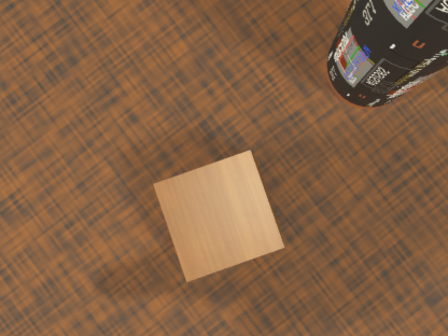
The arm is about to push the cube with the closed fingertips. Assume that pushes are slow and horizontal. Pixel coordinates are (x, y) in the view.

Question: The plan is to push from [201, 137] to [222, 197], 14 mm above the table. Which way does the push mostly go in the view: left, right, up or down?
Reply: down

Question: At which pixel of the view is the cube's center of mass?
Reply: [225, 211]

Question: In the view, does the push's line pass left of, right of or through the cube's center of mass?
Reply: Through it

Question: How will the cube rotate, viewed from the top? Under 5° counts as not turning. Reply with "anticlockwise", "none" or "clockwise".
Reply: none
